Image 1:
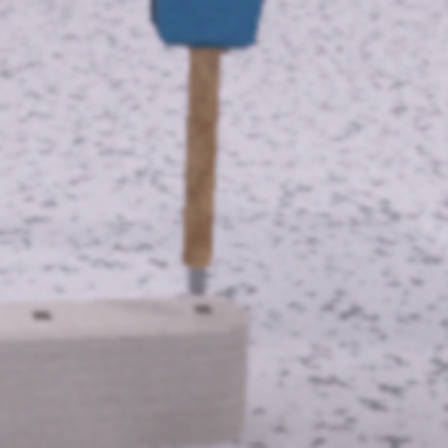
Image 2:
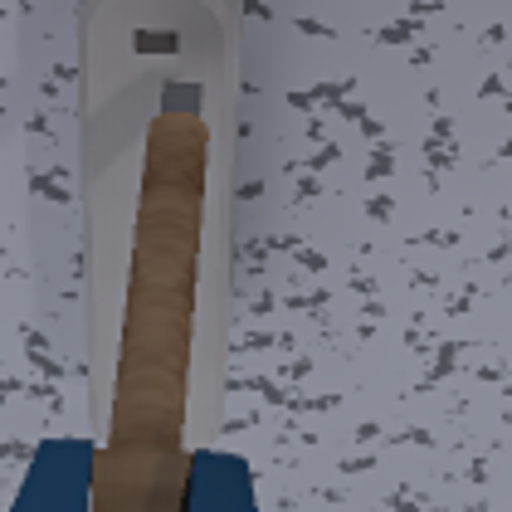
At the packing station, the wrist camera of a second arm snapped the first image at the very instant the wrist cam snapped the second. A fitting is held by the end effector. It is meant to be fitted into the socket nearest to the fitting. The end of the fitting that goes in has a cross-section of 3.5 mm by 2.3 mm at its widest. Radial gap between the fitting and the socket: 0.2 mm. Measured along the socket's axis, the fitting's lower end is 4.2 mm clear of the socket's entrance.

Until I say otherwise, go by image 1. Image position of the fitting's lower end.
[195, 291]
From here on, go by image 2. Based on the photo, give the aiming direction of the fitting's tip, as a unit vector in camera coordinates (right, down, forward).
[0.02, -0.58, 0.81]
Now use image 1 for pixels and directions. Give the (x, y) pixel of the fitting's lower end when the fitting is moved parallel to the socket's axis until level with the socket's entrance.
[194, 316]
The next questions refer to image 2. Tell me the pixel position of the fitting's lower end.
[182, 91]
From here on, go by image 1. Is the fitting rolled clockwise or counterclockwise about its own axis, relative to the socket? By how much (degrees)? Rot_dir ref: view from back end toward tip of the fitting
Can't tell exactly from this view: probably between 9.0° clockwise and 25.0° counterclockwise. A closer look or another angle would help.
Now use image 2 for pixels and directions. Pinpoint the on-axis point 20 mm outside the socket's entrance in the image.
[134, 208]
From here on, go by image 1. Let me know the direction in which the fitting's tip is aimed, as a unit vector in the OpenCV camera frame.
[-0.06, 0.95, 0.31]
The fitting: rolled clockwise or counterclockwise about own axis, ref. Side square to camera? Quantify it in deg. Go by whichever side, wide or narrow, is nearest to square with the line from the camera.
Unclear from this view: probably between 5.0° clockwise and 60.0° counterclockwise. A closer look or another angle would help.
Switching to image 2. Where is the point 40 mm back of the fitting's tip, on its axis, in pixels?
[141, 478]
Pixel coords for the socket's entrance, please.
[155, 42]
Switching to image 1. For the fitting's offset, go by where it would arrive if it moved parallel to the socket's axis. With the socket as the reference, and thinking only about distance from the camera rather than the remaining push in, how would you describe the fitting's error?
Closer to the camera than the target
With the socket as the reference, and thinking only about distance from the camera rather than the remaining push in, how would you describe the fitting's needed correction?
Further from the camera
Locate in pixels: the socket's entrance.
[203, 309]
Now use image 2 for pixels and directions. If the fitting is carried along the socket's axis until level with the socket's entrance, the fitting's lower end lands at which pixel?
[186, 58]
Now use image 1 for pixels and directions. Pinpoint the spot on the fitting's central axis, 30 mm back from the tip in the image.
[203, 110]
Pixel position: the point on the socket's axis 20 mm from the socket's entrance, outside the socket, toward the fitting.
[207, 192]
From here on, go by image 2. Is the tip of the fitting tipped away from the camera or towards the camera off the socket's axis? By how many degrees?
0.0°
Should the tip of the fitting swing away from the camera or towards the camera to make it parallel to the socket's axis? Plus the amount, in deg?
0.0°
